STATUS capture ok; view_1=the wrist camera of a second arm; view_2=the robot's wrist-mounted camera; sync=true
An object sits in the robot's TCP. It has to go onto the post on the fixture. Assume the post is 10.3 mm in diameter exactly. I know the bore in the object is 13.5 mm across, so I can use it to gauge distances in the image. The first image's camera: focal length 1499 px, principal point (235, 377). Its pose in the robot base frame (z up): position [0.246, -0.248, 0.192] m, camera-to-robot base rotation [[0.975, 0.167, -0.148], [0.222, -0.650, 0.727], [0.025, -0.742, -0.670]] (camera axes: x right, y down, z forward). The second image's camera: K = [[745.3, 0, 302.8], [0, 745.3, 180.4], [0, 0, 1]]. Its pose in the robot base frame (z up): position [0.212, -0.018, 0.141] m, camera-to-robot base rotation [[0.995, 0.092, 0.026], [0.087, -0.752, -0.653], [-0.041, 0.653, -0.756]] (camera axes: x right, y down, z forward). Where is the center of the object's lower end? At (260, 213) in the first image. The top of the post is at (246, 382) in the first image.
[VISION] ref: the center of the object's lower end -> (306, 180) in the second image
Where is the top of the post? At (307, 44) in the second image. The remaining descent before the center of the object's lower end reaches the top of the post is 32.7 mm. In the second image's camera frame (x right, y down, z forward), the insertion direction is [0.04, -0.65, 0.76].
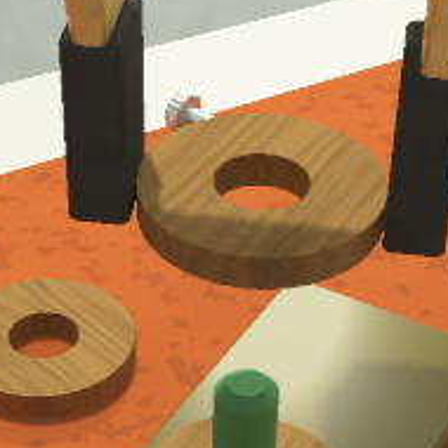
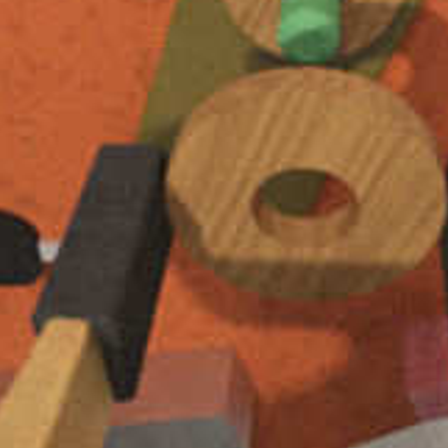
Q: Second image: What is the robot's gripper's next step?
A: It's lined up and straight, so slide it straight on.
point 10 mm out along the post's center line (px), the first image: (248, 333)
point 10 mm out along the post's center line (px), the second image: (305, 78)
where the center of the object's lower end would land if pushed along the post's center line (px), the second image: (314, 48)
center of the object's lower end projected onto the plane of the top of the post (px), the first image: (252, 386)
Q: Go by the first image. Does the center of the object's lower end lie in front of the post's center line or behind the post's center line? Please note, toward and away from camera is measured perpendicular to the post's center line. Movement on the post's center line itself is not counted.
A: in front
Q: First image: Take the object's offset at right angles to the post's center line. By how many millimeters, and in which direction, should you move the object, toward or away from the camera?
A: 0.9 mm away from the camera
